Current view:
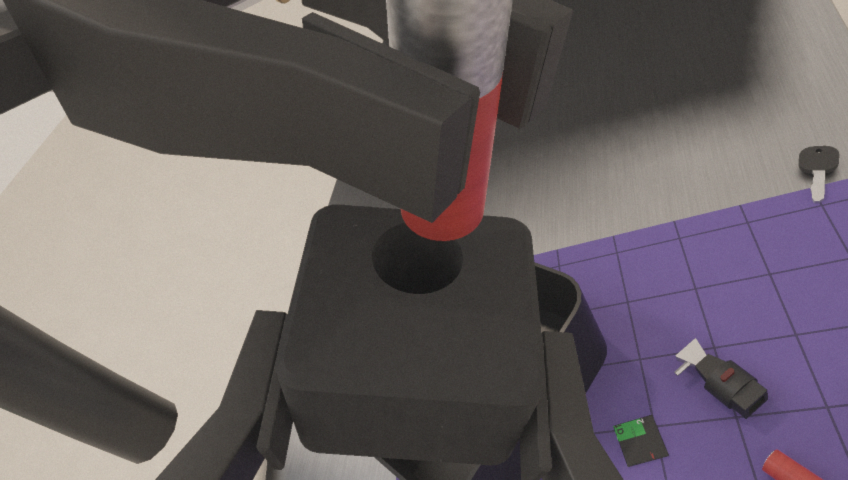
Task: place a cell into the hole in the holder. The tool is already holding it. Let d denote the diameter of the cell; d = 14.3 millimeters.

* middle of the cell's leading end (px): (442, 208)
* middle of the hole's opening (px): (417, 256)
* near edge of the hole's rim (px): (413, 293)
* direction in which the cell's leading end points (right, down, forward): [0.00, 0.57, 0.82]
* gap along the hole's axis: 12.3 mm
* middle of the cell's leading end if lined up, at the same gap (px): (420, 211)
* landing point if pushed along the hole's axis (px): (437, 252)

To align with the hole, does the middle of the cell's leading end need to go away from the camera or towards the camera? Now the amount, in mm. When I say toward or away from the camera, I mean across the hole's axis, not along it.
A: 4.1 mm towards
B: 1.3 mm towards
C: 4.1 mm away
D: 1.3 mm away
B

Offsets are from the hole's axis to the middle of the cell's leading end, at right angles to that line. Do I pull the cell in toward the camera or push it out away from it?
Pull it in toward the camera, 1.3 mm.

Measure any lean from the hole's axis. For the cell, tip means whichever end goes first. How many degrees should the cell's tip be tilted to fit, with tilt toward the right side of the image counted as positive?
-3°

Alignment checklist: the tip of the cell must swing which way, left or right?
left

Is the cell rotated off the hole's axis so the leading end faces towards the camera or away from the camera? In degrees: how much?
5° away

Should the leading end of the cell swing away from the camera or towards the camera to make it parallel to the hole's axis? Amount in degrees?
5° towards

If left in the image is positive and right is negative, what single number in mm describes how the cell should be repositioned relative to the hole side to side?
+3.6 mm
